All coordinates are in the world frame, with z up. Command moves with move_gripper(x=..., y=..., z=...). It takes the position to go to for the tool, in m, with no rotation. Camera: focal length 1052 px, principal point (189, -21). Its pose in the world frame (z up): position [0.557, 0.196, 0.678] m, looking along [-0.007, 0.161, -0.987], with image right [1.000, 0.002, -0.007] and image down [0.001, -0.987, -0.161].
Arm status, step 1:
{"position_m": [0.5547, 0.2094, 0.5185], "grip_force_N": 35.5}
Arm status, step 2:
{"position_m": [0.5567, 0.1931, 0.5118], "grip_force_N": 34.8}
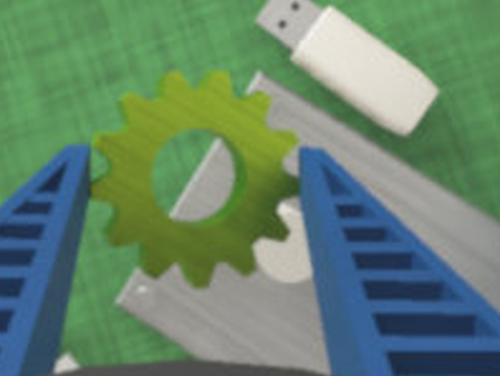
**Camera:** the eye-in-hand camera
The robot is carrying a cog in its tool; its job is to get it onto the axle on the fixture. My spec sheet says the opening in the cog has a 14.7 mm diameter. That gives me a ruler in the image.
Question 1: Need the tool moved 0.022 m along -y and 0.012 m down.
move_gripper(x=0.5567, y=0.1711, z=0.4998)
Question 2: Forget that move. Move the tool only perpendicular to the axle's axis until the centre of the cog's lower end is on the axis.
move_gripper(x=0.5761, y=0.1782, z=0.5118)
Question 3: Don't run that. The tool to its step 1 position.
move_gripper(x=0.5547, y=0.2094, z=0.5185)
